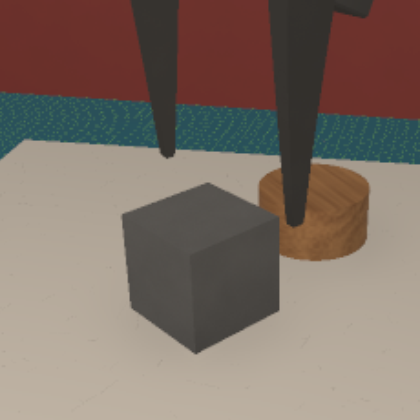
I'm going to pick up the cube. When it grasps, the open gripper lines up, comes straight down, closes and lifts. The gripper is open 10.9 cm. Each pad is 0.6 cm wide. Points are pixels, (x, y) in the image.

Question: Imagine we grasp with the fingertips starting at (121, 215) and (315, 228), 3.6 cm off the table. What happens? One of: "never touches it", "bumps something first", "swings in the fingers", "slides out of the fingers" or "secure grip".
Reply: slides out of the fingers
